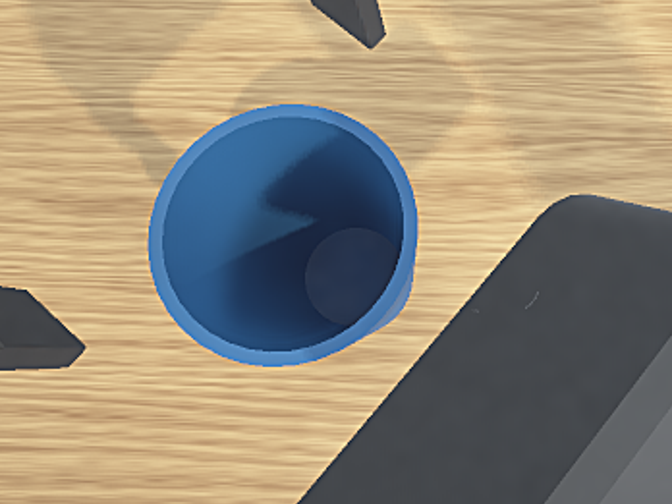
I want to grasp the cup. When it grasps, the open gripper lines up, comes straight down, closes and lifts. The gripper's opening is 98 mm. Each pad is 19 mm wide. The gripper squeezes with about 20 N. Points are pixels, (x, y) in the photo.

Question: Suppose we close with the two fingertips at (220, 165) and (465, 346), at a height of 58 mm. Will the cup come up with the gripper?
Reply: Yes.
